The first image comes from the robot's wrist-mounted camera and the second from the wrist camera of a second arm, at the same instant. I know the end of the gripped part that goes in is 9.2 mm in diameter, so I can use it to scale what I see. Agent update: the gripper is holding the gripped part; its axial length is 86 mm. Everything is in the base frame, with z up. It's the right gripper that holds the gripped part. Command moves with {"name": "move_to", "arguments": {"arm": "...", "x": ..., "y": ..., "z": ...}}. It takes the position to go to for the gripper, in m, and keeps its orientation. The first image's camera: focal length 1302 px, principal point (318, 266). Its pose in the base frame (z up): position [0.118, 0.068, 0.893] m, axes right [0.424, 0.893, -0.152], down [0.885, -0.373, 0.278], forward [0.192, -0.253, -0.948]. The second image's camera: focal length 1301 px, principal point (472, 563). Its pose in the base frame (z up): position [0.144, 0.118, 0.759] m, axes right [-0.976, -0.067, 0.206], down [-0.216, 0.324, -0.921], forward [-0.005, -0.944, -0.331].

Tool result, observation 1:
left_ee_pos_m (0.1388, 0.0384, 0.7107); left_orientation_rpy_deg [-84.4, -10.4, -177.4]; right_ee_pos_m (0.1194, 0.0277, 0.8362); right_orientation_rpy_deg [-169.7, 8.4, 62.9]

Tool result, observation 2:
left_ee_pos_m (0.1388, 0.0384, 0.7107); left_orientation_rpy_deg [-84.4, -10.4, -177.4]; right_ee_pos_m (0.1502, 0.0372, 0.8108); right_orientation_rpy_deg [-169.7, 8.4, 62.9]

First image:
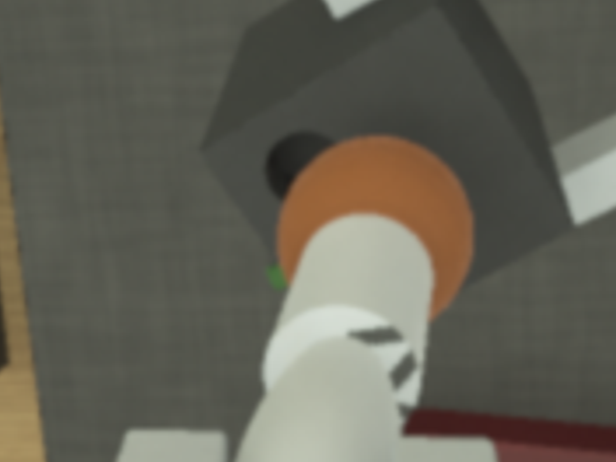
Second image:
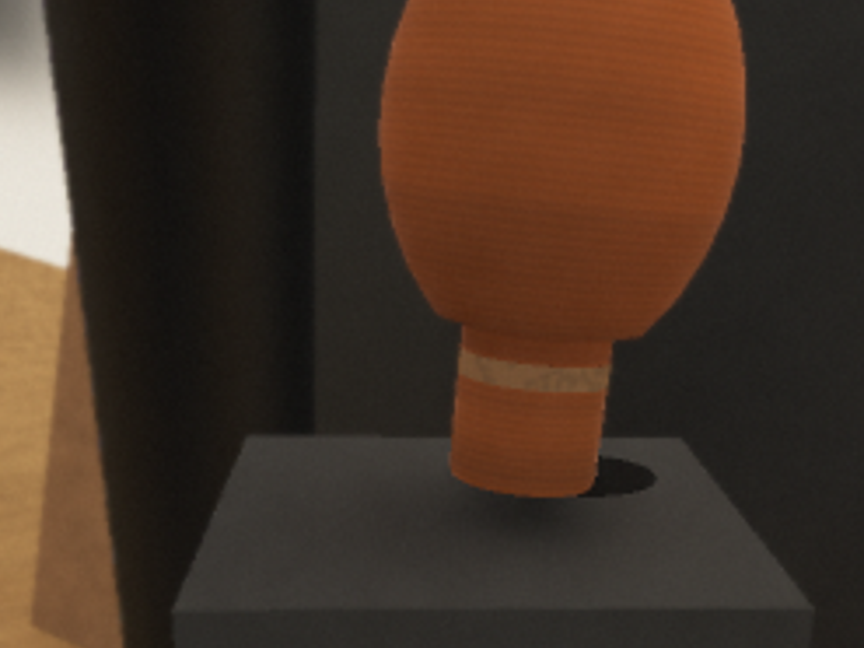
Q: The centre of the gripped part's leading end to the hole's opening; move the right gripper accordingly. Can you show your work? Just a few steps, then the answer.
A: Now at (0.1502, 0.0372, 0.8108)
Move by (-0.0044, -0.0097, -0.0014)
x: 0.1502 - 0.0044 = 0.1458
y: 0.0372 - 0.0097 = 0.0275
z: 0.8108 - 0.0014 = 0.8094
Answer: {"name": "move_to", "arguments": {"arm": "right", "x": 0.1458, "y": 0.0275, "z": 0.8094}}
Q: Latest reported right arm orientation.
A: [-169.7, 8.4, 62.9]
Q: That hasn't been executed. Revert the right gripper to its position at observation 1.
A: {"name": "move_to", "arguments": {"arm": "right", "x": 0.1194, "y": 0.0277, "z": 0.8362}}
